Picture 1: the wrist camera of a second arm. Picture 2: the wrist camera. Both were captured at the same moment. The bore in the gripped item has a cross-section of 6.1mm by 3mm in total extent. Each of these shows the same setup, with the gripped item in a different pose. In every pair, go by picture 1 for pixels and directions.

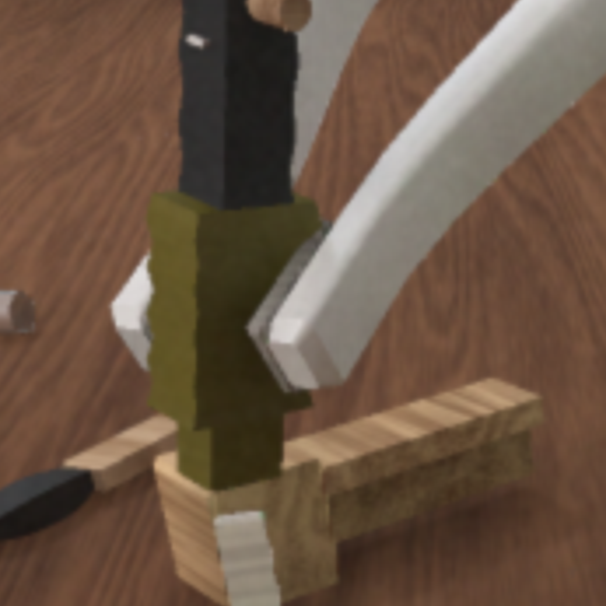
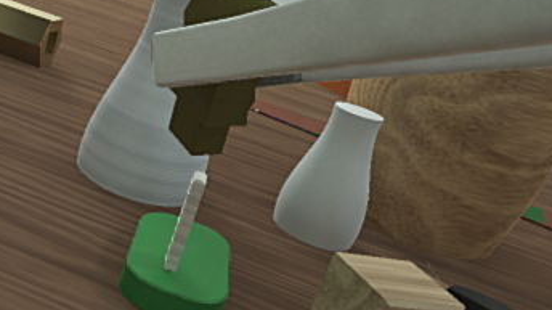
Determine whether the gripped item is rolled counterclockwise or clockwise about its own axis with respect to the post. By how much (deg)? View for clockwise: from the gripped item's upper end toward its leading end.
36 degrees counterclockwise

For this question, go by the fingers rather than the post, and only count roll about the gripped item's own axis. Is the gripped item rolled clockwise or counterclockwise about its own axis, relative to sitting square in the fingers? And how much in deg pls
16 degrees clockwise

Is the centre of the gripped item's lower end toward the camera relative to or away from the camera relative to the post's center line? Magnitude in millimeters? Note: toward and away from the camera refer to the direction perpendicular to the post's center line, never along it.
3 mm toward

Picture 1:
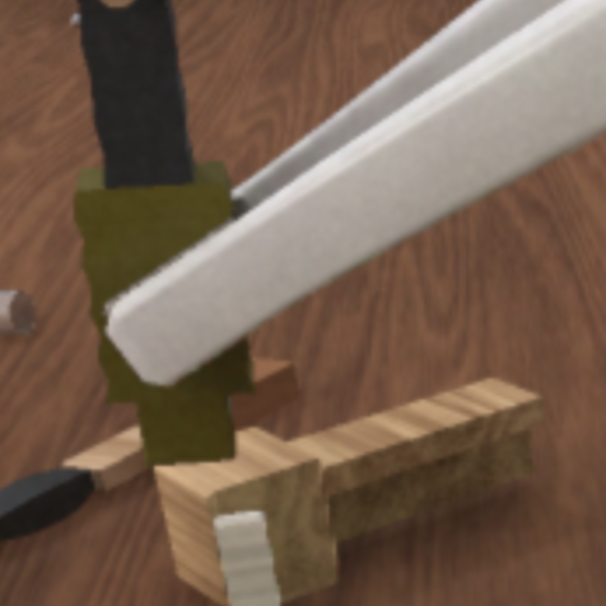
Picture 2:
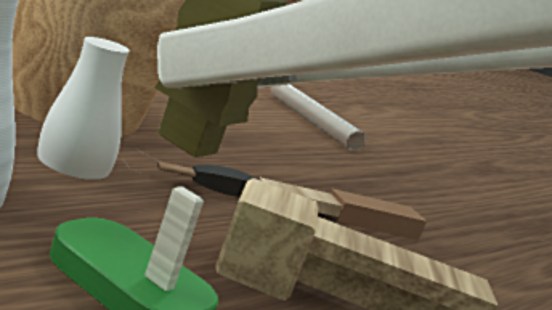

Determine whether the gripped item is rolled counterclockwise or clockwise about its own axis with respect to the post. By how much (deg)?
0 degrees

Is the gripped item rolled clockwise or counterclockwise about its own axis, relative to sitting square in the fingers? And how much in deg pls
3 degrees counterclockwise

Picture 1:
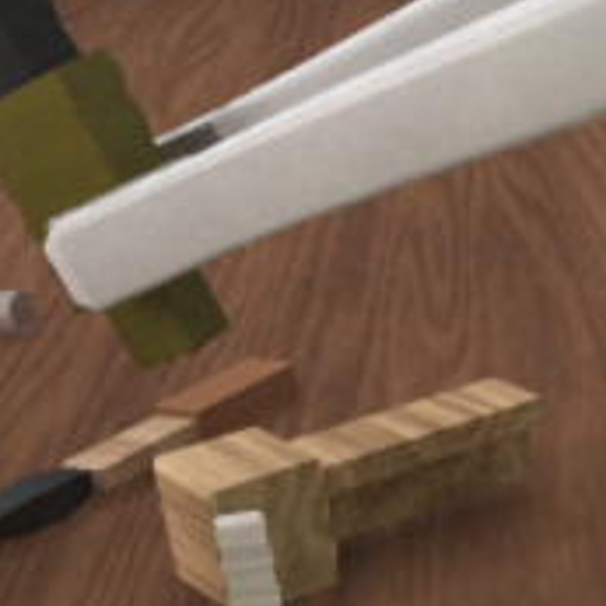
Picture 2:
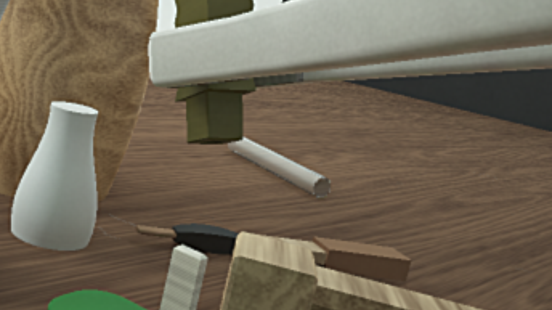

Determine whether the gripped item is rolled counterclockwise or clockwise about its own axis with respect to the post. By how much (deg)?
37 degrees clockwise

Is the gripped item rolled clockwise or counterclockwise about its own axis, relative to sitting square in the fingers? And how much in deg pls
28 degrees clockwise

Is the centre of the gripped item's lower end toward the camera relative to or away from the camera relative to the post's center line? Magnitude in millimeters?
4 mm away

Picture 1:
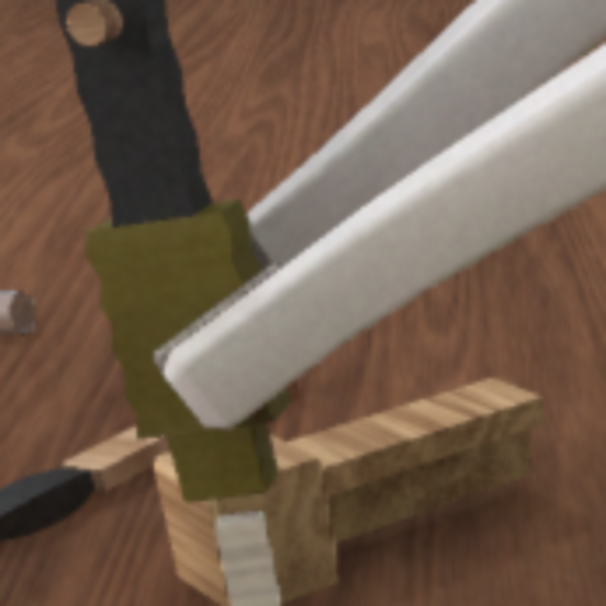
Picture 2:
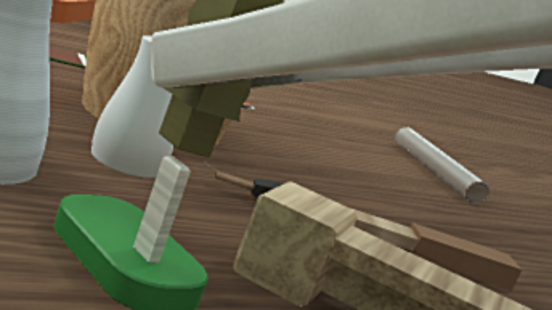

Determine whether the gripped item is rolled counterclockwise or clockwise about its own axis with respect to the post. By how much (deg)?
13 degrees clockwise

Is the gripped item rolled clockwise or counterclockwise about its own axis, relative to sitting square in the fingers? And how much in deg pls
25 degrees clockwise

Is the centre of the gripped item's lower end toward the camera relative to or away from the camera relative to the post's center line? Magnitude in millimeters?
0 mm

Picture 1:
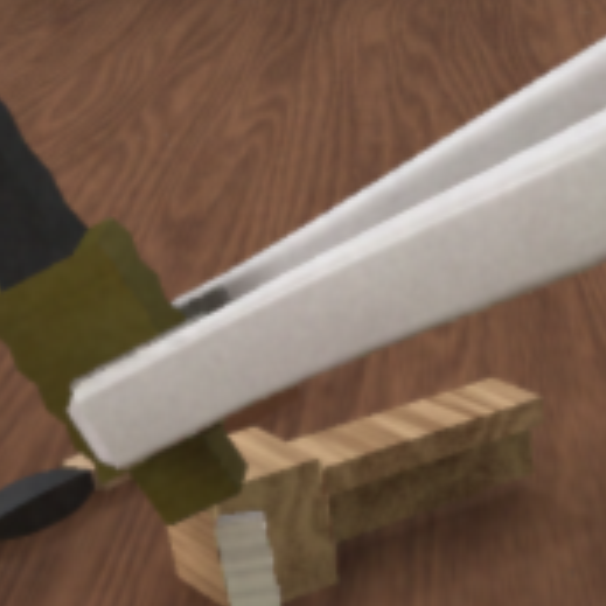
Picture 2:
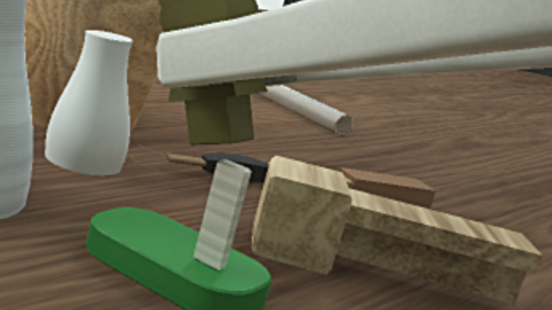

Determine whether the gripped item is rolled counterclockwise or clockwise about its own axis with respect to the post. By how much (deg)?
9 degrees clockwise

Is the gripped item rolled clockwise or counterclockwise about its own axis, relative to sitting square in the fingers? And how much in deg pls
3 degrees clockwise

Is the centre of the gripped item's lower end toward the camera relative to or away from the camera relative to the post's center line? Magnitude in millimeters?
2 mm toward

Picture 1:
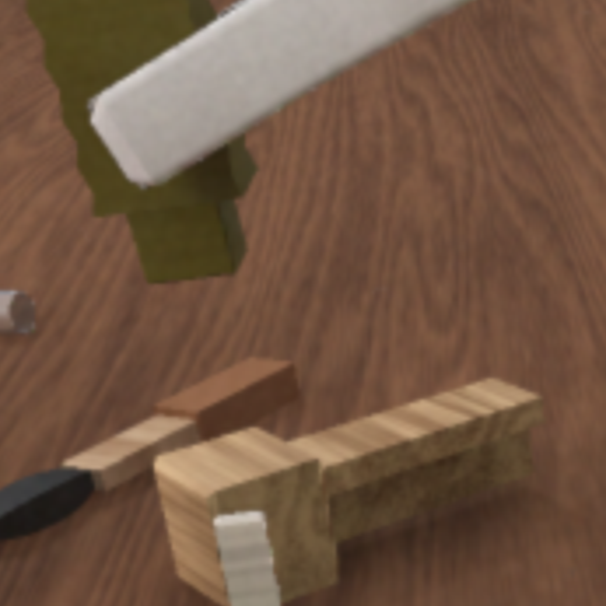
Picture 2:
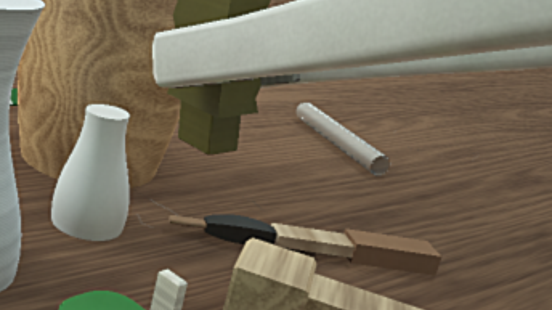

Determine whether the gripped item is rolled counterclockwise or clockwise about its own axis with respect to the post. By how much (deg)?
12 degrees clockwise

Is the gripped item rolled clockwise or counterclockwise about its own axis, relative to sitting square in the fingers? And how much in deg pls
13 degrees clockwise

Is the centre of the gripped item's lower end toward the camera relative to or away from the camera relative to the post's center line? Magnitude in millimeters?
1 mm toward
